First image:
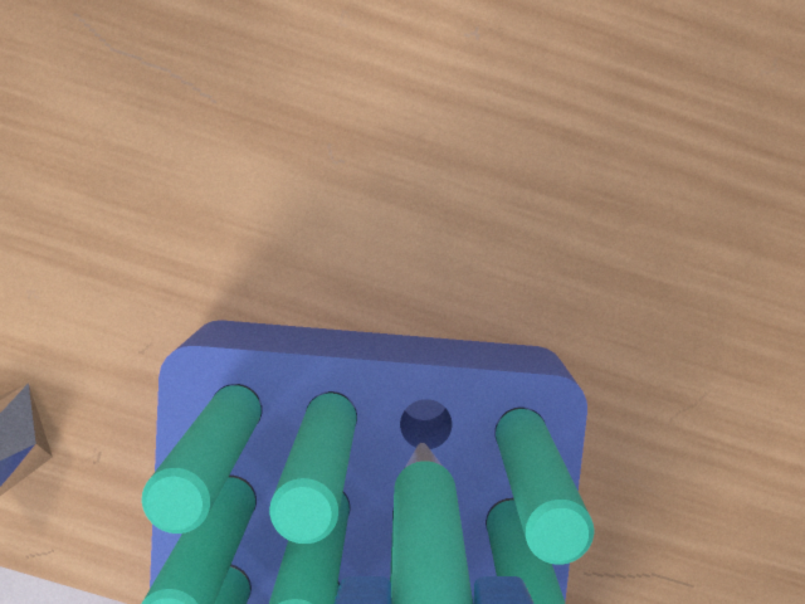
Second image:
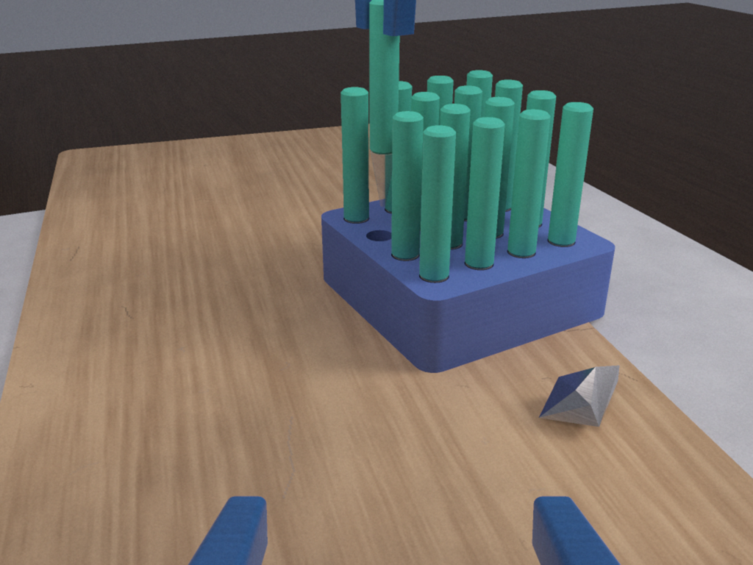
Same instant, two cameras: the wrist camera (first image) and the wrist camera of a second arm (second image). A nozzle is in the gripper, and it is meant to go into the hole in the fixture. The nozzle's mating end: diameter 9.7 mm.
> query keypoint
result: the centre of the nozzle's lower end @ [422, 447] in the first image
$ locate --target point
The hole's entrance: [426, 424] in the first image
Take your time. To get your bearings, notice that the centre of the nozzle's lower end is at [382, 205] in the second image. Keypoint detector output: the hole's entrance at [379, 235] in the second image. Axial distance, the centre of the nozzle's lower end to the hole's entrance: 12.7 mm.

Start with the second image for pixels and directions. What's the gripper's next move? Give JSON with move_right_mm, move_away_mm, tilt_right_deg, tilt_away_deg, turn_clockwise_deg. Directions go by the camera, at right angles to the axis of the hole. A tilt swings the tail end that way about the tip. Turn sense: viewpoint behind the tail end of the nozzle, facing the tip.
{"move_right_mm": -1.2, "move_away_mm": 0.3, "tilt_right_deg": 0, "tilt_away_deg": -1, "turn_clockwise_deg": 0}
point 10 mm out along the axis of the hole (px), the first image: [426, 439]
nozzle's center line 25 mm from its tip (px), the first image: [425, 495]
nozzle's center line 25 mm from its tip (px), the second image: [383, 142]
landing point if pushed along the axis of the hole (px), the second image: [382, 236]
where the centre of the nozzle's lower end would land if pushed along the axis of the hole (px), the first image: [421, 428]

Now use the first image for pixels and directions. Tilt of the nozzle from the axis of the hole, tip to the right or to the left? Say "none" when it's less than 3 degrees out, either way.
none
